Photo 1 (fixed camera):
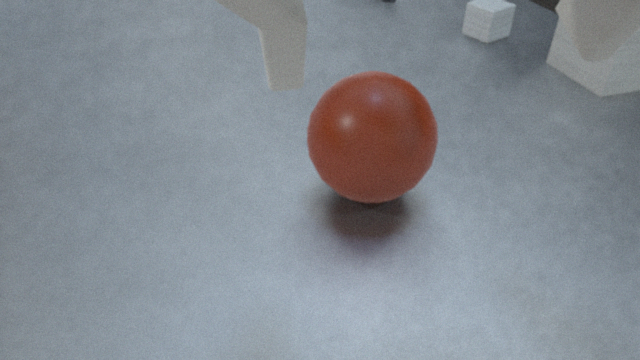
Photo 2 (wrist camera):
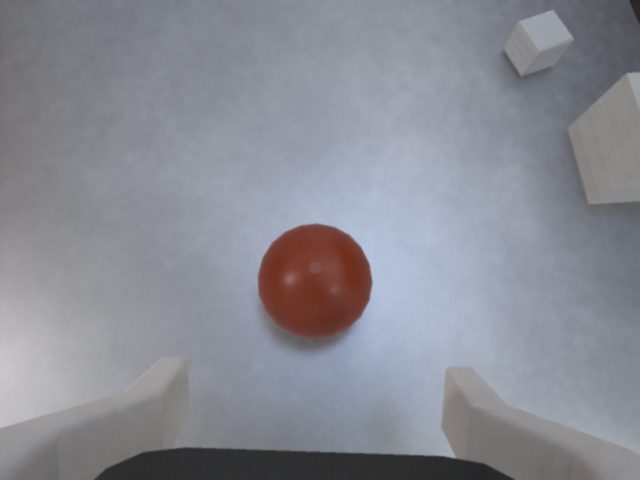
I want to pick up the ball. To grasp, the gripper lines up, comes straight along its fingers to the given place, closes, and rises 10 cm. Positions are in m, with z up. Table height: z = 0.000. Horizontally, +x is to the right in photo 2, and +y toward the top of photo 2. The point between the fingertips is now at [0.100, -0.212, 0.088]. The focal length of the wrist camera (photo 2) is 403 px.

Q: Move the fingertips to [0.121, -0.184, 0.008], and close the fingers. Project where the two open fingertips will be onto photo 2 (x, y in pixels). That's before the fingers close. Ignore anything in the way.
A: [282, 322] and [433, 327]

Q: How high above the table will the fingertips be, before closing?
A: 0.008 m

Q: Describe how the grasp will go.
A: A finger hits the ball on the way in.

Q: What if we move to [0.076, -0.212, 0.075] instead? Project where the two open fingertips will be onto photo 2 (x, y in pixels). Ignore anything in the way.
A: [130, 388] and [362, 396]

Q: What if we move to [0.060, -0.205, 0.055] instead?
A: [116, 365] and [316, 371]
